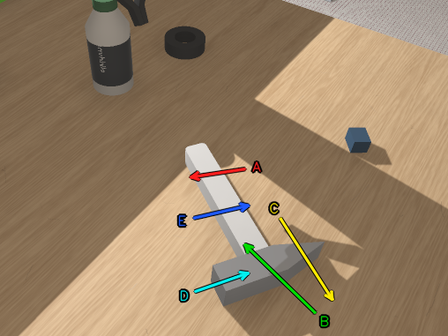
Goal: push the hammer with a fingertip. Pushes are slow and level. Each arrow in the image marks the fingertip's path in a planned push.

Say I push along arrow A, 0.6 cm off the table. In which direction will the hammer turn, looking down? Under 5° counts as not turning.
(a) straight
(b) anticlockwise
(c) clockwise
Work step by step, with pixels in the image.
The push goes from (244, 169) to (191, 177).
In the image, it goes mostly left.
The center of mass is at (257, 264). Projected to the push's height, it's at (256, 268).
The push's line passes above the center of mass.
Pushing left, above the center of mass, turns it counterclockwise.
Answer: b
